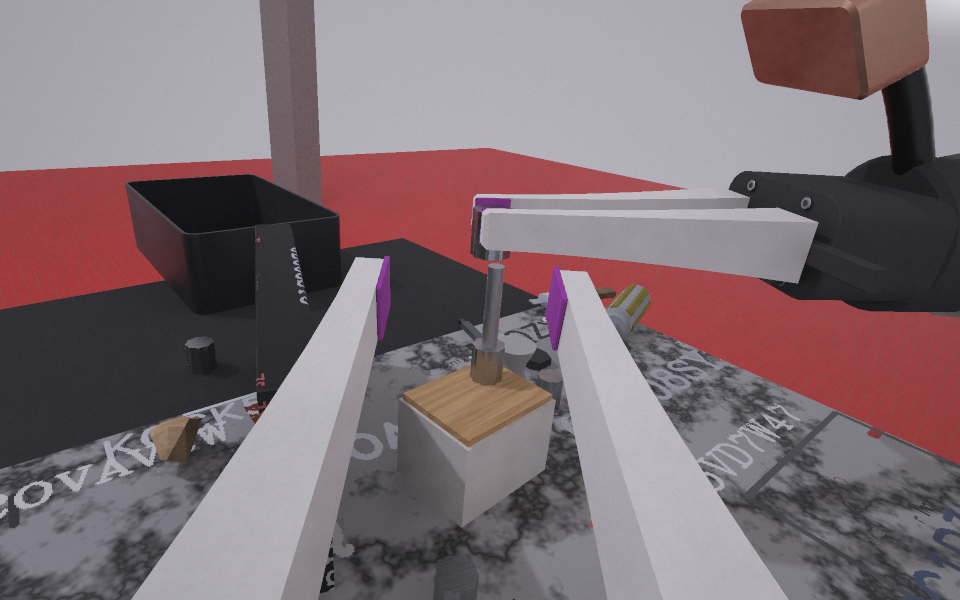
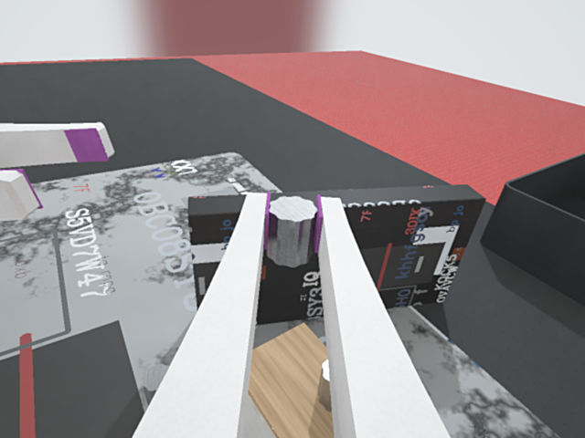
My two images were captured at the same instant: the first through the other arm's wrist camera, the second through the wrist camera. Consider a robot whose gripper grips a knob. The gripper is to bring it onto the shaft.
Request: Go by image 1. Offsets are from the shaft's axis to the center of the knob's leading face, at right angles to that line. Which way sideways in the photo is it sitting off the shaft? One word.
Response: left
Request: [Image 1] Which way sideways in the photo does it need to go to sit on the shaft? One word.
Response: right
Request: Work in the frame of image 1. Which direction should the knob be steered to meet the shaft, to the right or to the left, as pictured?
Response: It should be steered to the right.
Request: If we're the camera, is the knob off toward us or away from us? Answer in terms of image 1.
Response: toward us
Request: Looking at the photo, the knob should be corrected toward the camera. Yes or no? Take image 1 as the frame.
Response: No
